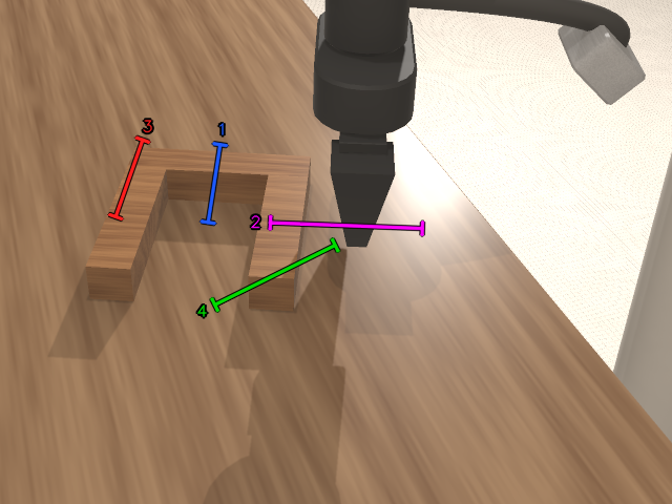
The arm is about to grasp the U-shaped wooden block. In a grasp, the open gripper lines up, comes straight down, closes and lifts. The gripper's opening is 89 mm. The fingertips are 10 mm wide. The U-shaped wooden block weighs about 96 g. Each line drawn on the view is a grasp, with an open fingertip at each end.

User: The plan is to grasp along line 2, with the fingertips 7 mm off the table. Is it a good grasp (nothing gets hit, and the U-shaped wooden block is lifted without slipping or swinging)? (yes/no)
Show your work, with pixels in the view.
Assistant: Open fingertips: (270, 222) and (422, 228)
Way in: a finger hits the U-shaped wooden block at (269, 206).
Answer: no
